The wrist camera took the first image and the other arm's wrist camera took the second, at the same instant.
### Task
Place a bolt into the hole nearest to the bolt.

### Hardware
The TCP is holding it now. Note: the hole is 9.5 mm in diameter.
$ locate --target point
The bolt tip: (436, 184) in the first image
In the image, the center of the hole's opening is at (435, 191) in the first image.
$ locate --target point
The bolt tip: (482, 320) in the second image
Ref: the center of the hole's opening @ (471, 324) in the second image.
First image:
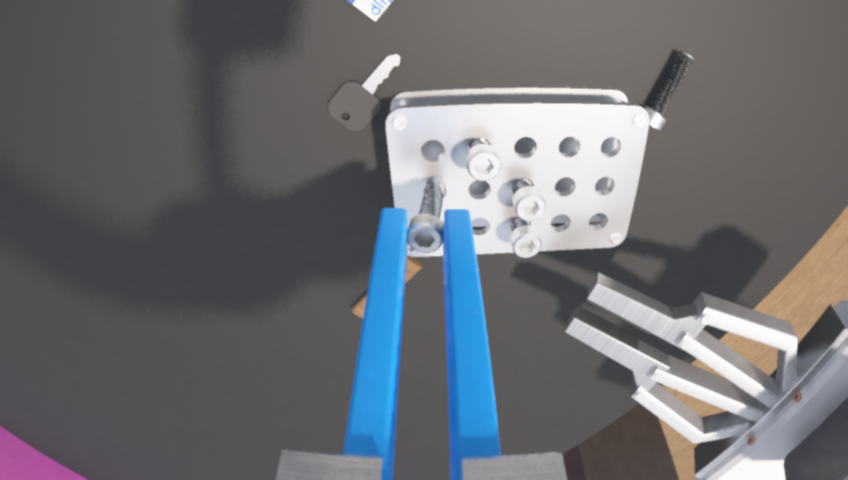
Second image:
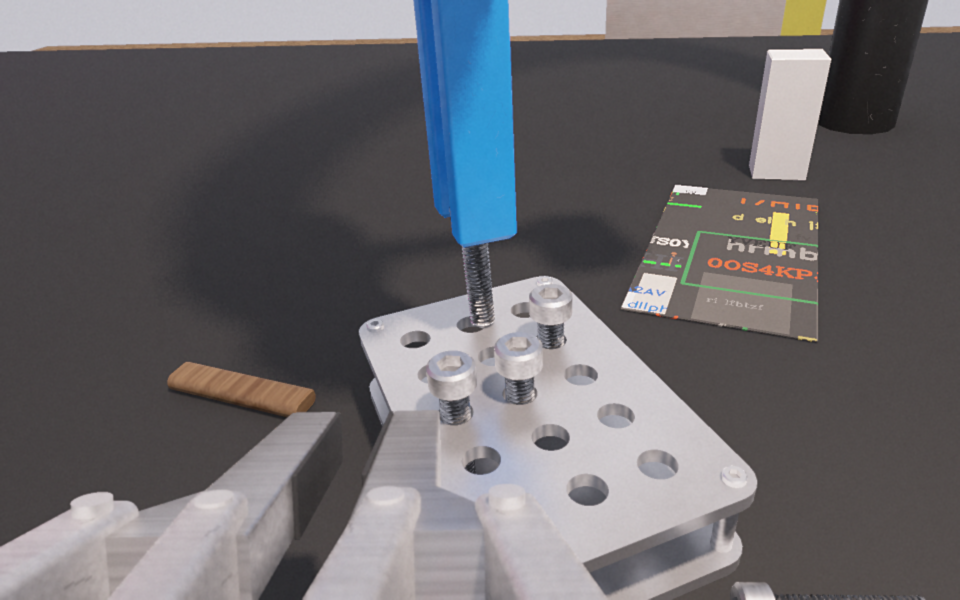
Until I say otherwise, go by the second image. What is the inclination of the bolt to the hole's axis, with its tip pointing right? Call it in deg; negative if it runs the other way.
+2

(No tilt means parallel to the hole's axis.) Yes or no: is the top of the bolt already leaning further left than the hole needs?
yes

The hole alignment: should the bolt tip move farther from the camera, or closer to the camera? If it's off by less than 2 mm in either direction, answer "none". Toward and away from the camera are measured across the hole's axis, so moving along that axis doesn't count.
none

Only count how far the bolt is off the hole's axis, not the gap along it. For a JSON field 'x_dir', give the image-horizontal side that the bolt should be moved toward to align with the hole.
left

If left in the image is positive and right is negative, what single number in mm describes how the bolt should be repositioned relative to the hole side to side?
+3.6 mm

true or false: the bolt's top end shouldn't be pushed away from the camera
true

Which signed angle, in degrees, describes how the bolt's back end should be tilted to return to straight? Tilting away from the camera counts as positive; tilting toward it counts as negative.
-6°
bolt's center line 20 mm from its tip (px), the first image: (430, 210)
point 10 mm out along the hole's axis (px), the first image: (435, 204)
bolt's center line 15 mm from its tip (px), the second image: (478, 277)
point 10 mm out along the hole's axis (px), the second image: (469, 297)
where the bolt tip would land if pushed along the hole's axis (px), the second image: (482, 322)
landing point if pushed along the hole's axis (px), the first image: (436, 183)
